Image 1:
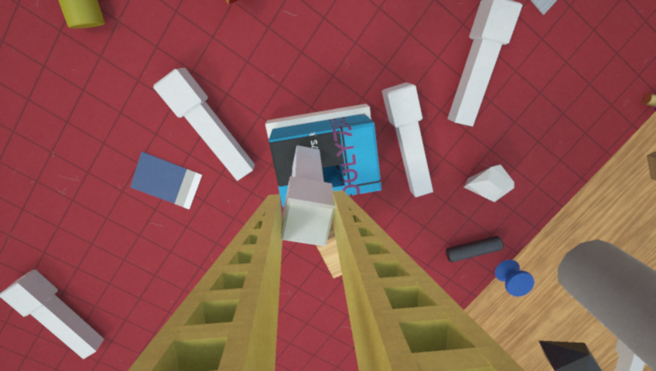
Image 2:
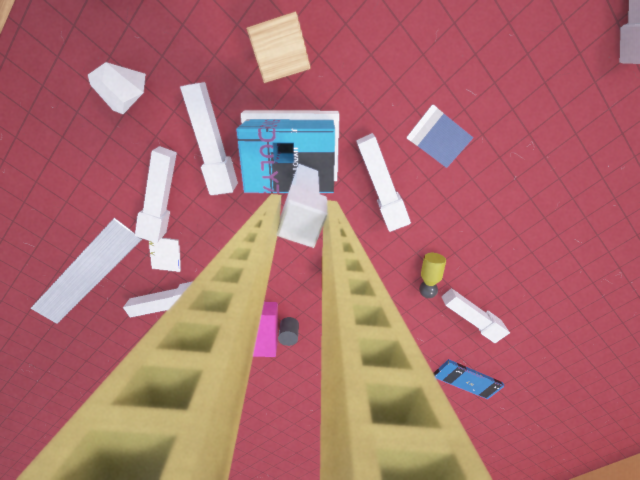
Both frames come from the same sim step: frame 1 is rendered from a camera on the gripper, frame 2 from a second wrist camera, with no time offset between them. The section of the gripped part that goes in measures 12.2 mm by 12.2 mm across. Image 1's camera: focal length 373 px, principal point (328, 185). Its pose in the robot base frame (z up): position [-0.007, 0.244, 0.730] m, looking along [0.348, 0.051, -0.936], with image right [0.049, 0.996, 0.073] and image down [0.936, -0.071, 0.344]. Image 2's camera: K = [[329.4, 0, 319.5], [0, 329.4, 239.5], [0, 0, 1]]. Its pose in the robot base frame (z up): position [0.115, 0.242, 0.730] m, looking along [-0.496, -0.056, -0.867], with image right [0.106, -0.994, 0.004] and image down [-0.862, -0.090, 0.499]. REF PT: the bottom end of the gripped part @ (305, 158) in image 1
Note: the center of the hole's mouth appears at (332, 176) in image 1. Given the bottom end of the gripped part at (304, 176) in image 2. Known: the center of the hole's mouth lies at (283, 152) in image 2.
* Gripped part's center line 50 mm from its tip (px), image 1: (306, 197)
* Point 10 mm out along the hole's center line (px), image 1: (333, 182)
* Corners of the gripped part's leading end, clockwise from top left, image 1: (296, 145), (319, 149), (314, 170), (292, 166)
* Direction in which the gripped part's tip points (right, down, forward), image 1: [-0.06, -0.40, 0.92]
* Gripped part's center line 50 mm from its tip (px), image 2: (303, 206)
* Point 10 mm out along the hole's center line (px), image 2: (282, 157)
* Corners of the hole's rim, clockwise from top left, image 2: (272, 142), (293, 142), (294, 163), (273, 163)
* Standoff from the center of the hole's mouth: 2.4 mm
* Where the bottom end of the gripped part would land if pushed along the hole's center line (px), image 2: (305, 175)
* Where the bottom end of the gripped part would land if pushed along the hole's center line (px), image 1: (305, 156)
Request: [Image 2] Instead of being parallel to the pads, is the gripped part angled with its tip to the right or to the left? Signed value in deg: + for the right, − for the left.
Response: -1
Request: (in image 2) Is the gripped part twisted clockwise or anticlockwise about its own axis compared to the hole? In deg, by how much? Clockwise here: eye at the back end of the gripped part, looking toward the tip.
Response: Clockwise, 21 degrees
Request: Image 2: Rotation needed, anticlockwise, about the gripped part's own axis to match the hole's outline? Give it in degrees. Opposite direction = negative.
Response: 21
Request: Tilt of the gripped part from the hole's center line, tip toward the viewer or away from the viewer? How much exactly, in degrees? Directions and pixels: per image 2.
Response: Away, 3 degrees
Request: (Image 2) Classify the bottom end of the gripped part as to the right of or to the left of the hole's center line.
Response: Right
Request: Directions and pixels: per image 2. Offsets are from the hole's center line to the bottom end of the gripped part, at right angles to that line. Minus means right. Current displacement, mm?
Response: -15.4 mm
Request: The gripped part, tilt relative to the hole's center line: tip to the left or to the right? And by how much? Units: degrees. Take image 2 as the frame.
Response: 0 degrees
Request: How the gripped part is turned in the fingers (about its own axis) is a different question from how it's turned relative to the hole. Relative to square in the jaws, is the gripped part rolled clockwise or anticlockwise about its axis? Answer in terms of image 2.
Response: Clockwise
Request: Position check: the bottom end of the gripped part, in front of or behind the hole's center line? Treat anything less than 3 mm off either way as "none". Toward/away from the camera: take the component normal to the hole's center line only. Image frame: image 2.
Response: Behind
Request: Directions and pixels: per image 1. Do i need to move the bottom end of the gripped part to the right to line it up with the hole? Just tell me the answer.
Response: Yes
